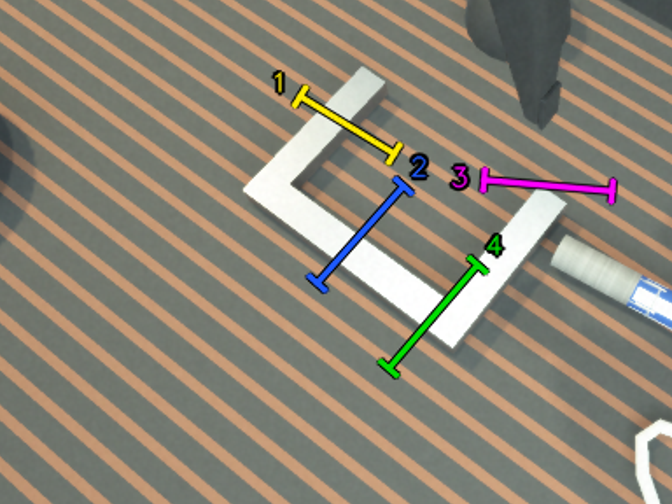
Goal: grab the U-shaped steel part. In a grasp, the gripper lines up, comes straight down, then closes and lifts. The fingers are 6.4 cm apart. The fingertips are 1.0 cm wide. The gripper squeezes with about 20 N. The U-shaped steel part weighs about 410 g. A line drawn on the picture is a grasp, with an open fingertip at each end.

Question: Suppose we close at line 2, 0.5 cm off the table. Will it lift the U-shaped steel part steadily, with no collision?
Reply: Yes.
